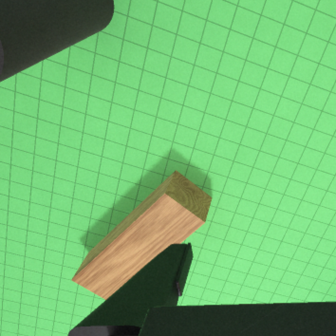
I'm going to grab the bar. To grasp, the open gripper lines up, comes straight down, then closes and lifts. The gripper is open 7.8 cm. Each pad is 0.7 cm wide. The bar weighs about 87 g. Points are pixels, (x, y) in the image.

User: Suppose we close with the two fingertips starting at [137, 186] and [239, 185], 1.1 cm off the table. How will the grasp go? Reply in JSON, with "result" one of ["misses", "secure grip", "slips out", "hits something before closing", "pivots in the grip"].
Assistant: {"result": "slips out"}
